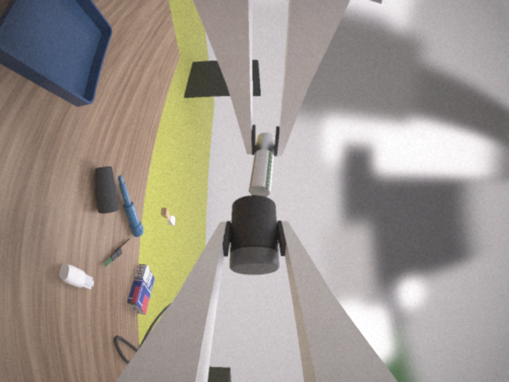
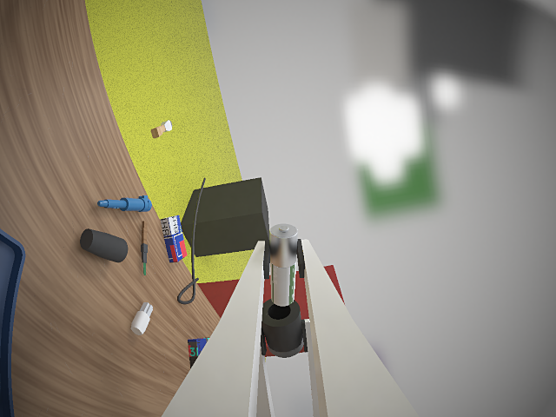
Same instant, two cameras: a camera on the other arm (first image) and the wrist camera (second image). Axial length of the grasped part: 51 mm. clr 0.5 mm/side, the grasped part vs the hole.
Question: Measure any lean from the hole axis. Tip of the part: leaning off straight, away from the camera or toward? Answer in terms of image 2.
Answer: Away
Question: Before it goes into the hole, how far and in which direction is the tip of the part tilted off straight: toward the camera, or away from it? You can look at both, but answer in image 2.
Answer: 3° away from the camera
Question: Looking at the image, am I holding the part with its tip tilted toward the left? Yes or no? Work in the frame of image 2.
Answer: Yes
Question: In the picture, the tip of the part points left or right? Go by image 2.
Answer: left
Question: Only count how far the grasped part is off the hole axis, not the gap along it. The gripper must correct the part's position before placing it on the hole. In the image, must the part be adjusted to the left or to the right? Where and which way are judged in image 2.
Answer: To the left
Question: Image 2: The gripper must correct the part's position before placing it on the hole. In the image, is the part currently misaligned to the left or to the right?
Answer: To the right
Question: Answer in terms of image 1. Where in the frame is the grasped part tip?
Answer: (259, 192)
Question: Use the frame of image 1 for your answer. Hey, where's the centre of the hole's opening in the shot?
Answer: (253, 207)
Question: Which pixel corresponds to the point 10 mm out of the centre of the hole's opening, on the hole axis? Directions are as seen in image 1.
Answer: (253, 193)
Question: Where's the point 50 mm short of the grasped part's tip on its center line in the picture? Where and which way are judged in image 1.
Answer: (266, 138)
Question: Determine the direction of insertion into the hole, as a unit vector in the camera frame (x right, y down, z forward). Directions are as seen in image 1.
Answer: [0.01, 0.82, -0.57]
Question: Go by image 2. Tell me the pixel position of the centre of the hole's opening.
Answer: (279, 310)
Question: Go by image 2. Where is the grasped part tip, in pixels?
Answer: (282, 298)
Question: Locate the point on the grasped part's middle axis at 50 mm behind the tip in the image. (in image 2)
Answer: (283, 230)
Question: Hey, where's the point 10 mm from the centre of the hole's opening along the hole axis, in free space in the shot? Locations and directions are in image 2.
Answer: (277, 300)
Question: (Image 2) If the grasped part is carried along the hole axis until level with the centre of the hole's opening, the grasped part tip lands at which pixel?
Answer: (284, 310)
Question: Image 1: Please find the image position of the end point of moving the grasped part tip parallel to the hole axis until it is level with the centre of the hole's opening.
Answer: (259, 207)
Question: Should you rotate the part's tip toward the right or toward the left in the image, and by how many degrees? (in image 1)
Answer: Toward the right, 7°
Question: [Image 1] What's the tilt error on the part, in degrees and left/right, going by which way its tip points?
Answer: 7° left
